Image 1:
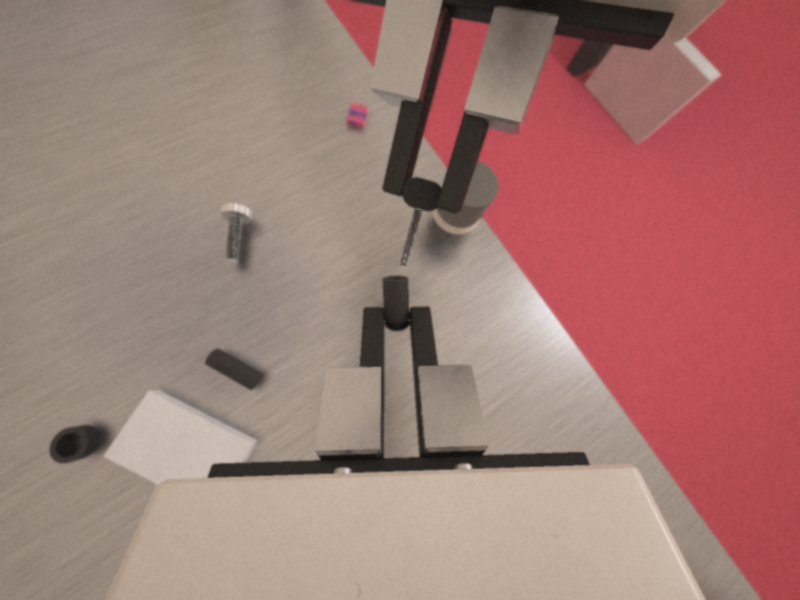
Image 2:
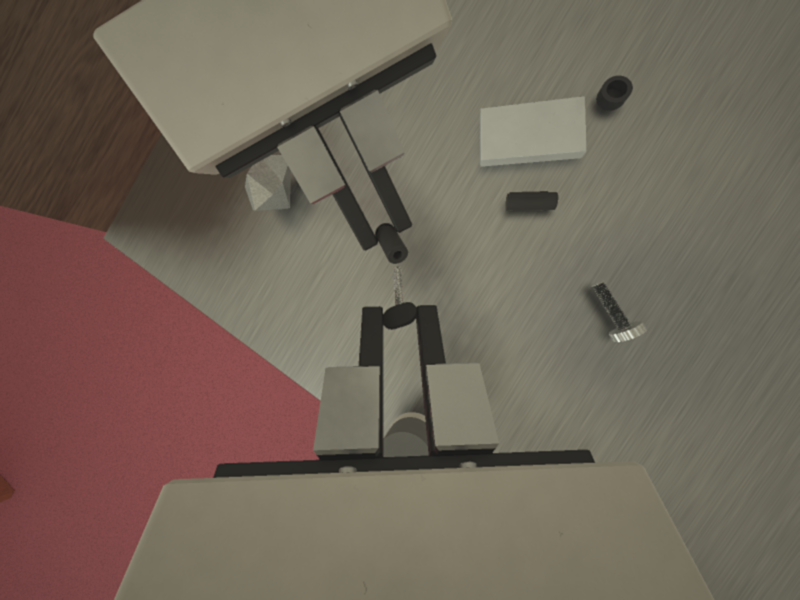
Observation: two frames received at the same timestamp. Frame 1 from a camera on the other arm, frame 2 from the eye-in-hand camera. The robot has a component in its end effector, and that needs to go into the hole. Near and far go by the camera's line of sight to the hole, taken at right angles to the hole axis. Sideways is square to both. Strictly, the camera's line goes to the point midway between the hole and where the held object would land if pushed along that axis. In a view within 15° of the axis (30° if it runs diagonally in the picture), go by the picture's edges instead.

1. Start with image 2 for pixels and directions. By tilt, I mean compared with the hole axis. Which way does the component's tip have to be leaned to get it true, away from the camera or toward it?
Toward

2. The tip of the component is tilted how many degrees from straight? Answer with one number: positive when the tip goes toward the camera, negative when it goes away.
-7°

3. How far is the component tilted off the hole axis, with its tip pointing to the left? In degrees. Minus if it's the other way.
-16

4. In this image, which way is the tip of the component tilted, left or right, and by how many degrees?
Right, 16 degrees

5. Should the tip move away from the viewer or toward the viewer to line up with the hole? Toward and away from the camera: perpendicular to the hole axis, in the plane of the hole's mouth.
Toward

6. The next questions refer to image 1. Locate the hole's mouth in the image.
(395, 278)

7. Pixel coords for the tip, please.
(402, 266)

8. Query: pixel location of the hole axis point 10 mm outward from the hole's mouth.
(394, 255)

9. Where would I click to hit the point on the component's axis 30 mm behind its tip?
(421, 199)

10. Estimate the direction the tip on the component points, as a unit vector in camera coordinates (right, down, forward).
[-0.25, 0.89, 0.39]

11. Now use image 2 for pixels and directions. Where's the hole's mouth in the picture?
(398, 255)

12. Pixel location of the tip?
(397, 269)

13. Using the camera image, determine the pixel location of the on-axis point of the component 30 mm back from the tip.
(399, 312)

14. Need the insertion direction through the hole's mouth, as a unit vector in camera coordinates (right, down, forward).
[-0.34, -0.69, 0.64]

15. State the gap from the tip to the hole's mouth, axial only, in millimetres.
4.3 mm

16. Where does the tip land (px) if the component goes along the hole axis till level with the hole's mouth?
(394, 264)

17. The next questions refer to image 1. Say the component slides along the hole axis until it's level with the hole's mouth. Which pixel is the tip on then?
(403, 275)

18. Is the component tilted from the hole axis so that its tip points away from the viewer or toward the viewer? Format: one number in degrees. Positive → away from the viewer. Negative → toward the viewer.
+6

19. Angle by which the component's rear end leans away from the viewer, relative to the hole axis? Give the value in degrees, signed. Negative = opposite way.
-6
